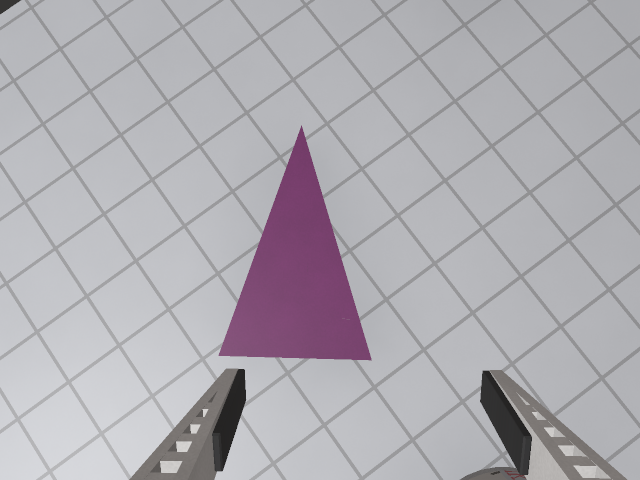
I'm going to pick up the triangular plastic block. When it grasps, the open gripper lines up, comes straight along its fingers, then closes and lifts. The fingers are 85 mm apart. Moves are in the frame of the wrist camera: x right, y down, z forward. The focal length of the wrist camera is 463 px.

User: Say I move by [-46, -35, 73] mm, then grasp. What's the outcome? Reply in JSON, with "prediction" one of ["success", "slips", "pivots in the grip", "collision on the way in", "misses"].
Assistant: {"prediction": "collision on the way in"}

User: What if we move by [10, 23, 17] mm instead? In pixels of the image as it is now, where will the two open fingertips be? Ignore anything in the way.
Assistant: [276, 427] and [490, 429]

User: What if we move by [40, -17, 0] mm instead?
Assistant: [354, 338] and [590, 339]

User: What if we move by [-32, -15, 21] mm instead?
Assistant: [177, 332] and [384, 333]
